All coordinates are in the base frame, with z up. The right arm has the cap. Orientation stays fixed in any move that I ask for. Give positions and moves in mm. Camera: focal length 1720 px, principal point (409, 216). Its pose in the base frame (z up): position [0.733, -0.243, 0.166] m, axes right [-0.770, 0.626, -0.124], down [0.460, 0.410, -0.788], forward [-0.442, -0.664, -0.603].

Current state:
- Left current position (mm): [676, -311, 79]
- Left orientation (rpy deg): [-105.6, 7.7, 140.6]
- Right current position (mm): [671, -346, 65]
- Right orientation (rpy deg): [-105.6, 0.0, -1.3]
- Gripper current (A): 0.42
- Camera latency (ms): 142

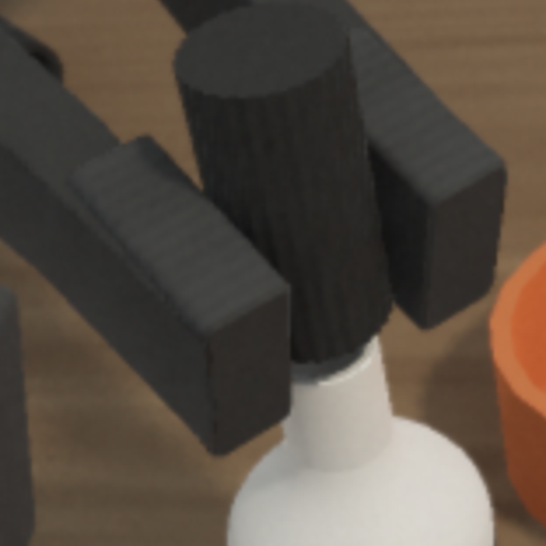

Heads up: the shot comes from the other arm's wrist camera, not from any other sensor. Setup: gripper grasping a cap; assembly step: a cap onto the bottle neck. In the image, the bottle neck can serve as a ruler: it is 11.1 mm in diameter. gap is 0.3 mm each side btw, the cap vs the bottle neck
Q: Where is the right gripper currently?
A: [671, -346, 65]
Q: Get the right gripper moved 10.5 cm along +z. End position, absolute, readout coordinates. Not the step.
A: [671, -346, 170]
